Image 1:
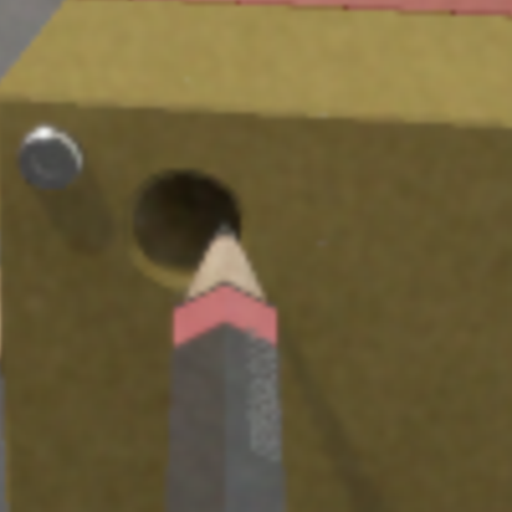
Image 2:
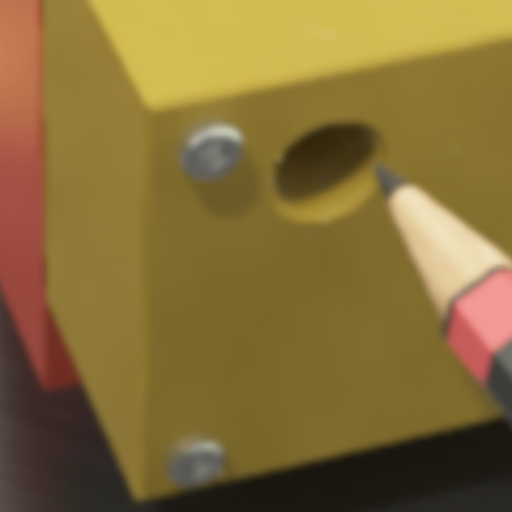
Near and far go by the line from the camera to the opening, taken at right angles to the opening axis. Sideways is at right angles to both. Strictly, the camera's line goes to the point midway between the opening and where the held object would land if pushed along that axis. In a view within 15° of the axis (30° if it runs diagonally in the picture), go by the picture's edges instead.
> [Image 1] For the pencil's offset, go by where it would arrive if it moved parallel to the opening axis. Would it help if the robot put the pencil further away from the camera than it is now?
Yes
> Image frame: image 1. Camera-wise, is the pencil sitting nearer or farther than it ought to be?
nearer
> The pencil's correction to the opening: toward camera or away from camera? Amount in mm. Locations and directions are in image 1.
Away from camera, 2.4 mm.
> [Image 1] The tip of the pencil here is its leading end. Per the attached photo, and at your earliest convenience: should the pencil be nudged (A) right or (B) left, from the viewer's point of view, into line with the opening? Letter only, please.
B
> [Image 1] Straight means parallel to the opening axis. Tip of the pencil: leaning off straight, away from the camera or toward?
Toward
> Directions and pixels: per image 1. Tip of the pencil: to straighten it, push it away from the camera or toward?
Away
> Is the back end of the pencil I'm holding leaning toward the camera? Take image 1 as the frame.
No.
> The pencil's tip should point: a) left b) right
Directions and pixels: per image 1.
b
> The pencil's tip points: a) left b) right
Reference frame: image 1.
a
